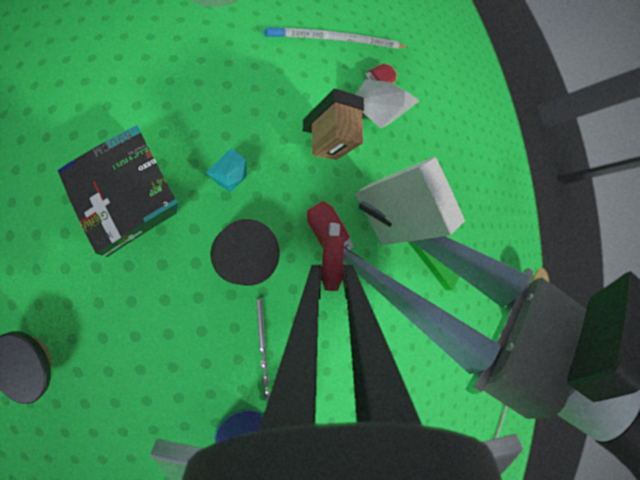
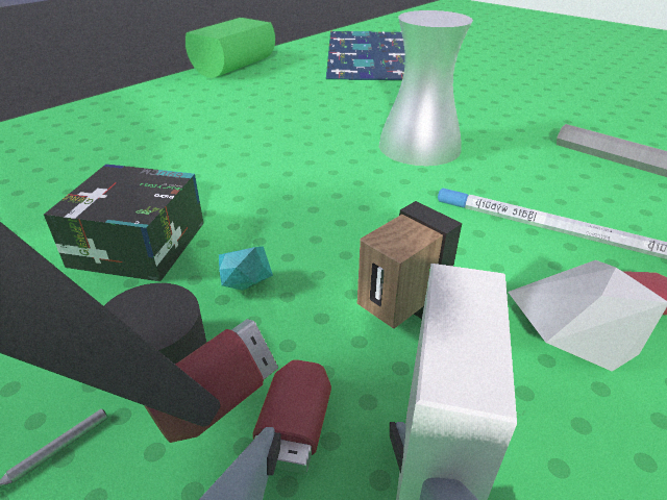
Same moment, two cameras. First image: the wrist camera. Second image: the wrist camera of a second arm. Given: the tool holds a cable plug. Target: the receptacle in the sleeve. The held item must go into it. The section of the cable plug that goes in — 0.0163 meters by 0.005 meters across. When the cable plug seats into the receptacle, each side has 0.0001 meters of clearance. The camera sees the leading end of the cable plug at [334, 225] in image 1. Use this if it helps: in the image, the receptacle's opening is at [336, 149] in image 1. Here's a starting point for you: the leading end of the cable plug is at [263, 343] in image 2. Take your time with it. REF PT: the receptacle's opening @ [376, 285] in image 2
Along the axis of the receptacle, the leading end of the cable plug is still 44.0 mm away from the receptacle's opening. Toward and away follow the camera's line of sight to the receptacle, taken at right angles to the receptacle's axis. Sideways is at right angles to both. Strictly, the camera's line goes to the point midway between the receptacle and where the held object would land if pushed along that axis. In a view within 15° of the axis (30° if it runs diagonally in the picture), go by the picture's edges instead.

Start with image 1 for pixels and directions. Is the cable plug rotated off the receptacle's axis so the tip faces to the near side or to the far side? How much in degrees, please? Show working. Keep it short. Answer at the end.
If it were straight, the cable plug would be seen about 80° from end-on
It's seen about 85° from end-on
Its rear end leans 85 - 80 = 5° to the far side, so its tip points to the near side
=> 5° to the near side
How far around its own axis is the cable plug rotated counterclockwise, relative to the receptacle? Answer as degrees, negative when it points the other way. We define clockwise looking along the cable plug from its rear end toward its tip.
28
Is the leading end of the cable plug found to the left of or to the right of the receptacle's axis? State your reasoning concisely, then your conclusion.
Tip at [334, 225], receptacle at [336, 149]
Gap along the axis ≈ 44.0 mm
Pushed straight in, it lands at [333, 147]
Its miss has a component of 3.3 px left
Scale that way ≈ 1.79 px/mm
Offset = 3.3 / 1.79 = 1.8 mm
=> Left
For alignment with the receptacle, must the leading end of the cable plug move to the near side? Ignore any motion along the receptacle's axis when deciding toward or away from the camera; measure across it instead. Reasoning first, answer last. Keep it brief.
Image 1: tip at [334, 225], receptacle at [336, 149]
Image 2: tip at [263, 343], receptacle at [376, 285]
Let g be the gap along the axis, d the offset away from image 1's camera, and s the offset to the right in image 1
s ≈ -1.8 mm
In image 1 it looks 38.7 mm out along the axis: 0.92 g + 0.4 d = 38.7
In image 2 it looks -4.3 mm across the axis (down is positive): 0.92 d + 0.4 s = -4.3
Solving: g = 43.8 mm, d = -3.9 mm
=> No
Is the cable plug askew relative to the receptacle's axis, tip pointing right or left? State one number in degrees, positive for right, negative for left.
3
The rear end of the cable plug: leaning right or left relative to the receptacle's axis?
Left
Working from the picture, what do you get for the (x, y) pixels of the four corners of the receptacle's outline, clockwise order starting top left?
[325, 153], [340, 143], [348, 145], [333, 155]
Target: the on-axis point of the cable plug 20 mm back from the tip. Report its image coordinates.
[332, 263]
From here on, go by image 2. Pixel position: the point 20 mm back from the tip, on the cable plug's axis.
[203, 387]
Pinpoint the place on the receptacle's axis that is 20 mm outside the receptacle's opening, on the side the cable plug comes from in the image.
[333, 314]
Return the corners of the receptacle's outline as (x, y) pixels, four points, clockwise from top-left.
[372, 262], [384, 269], [381, 307], [369, 299]
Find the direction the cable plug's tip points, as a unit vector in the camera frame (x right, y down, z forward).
[0.71, -0.49, 0.50]
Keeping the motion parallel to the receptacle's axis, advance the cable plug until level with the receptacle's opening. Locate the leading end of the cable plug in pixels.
[369, 274]
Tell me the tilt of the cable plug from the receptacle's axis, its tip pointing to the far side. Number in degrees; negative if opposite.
-4
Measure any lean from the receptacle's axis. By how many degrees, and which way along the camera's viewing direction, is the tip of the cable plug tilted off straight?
4° toward the camera
